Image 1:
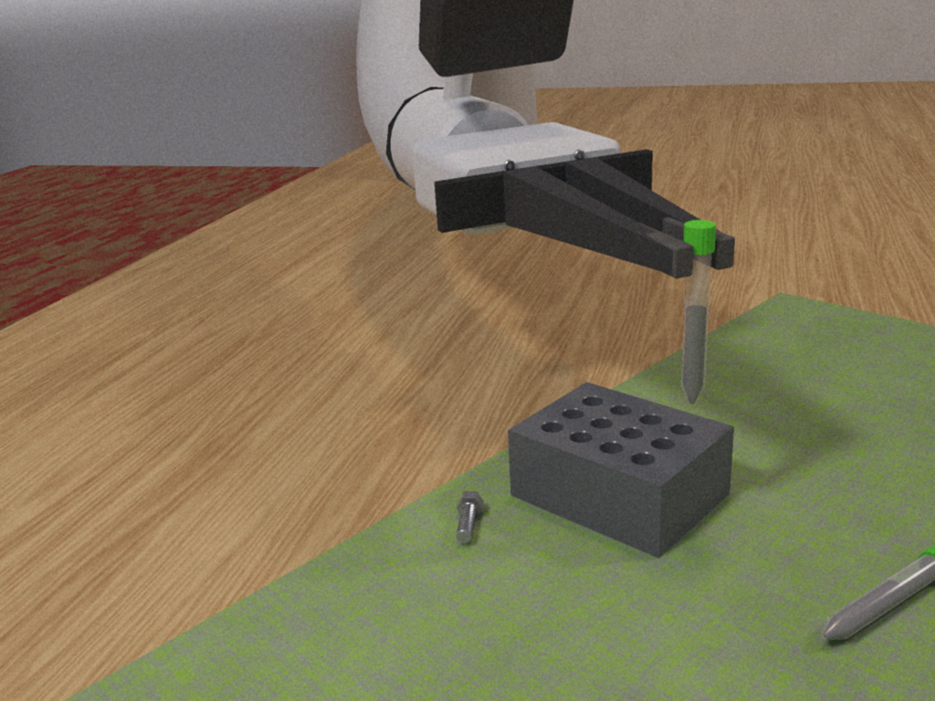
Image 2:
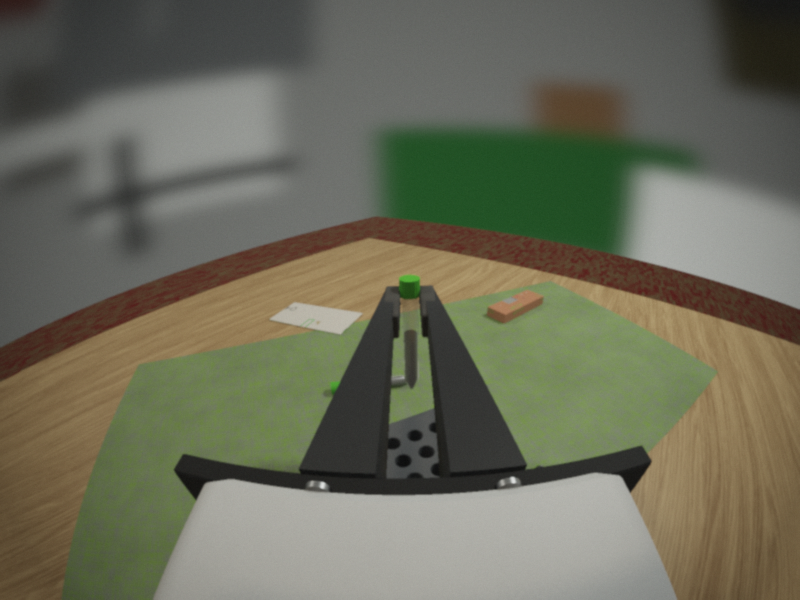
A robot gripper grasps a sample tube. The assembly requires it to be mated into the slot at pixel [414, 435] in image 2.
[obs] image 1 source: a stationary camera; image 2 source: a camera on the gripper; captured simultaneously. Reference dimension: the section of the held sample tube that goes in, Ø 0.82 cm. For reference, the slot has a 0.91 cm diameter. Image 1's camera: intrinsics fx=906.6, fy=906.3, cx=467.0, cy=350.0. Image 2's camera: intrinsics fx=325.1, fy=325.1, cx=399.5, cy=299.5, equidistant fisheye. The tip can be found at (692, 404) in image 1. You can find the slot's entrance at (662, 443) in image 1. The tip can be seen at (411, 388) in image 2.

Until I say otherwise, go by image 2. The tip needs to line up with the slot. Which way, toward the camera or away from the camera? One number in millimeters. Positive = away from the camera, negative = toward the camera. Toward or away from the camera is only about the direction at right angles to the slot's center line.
-15.4

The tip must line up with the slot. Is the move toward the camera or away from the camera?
toward

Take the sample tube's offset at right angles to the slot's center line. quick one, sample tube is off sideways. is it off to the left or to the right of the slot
to the left
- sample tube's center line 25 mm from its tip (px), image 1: (694, 340)
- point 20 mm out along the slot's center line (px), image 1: (664, 396)
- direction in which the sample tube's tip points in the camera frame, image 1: [0.06, 0.91, 0.40]
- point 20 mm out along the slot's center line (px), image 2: (414, 410)
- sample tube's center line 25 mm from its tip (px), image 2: (411, 352)
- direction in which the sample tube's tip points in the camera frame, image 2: [0.03, 0.91, 0.41]
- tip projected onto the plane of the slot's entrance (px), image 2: (412, 417)
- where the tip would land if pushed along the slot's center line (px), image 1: (689, 460)
